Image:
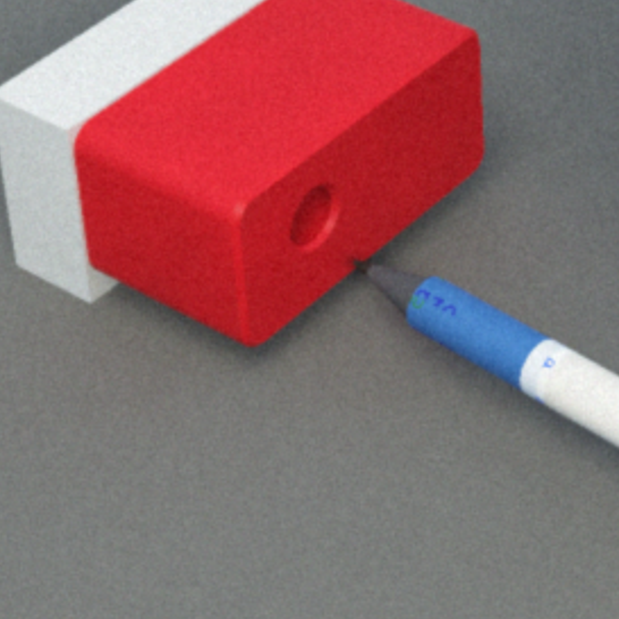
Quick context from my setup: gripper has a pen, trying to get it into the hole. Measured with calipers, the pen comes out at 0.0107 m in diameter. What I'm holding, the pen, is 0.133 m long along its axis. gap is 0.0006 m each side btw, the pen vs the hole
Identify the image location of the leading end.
x=354, y=261
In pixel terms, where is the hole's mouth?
x=315, y=218
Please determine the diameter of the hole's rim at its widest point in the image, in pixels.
64 px
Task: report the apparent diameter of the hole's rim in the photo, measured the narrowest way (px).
34 px
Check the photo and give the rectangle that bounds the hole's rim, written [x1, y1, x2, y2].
[294, 188, 335, 247]
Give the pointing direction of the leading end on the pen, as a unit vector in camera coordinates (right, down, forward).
[-0.77, -0.34, 0.54]
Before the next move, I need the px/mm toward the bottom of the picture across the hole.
5.4
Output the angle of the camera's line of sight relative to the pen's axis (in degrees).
56 deg
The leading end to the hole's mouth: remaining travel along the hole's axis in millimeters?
6 mm
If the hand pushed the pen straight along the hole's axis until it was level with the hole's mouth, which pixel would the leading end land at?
x=330, y=250
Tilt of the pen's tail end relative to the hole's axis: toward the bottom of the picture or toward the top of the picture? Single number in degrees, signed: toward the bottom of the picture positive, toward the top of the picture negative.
+3
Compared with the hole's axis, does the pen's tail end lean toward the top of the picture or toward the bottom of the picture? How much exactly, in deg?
down, 3 deg
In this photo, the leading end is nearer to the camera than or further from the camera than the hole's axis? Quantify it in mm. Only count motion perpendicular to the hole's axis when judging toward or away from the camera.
further, 10 mm
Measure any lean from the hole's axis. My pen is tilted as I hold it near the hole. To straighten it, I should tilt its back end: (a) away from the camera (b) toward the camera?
a
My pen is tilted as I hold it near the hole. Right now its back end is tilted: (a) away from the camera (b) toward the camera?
b
